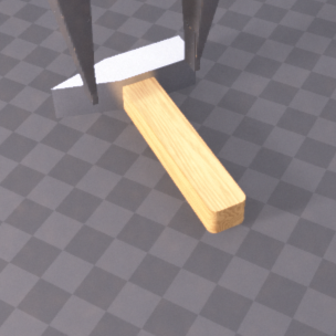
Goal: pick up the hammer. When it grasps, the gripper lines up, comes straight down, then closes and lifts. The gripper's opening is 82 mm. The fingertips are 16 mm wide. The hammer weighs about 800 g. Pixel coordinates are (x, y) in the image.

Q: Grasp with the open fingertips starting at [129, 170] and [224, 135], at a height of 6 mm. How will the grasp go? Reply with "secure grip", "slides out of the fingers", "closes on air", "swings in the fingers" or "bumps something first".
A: swings in the fingers
